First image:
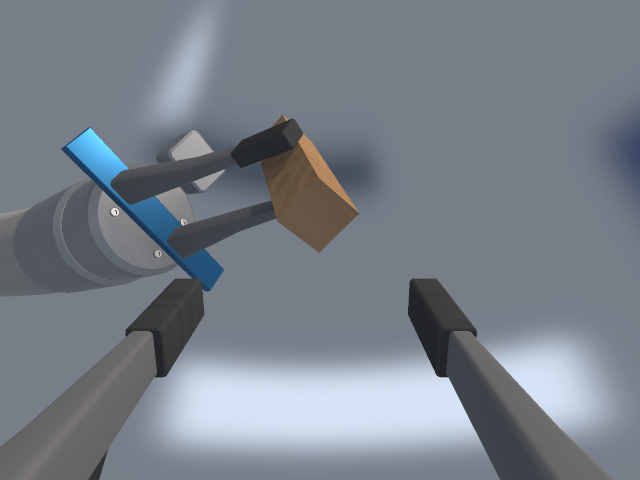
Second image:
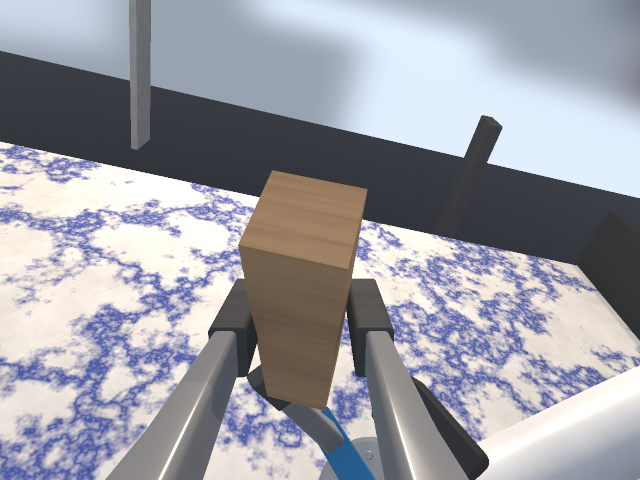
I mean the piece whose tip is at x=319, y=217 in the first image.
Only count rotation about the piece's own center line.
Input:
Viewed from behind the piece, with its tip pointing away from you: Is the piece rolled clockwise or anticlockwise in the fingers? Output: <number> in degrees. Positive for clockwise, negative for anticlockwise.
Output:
14
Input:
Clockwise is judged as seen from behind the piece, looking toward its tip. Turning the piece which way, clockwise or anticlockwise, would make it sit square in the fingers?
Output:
anticlockwise
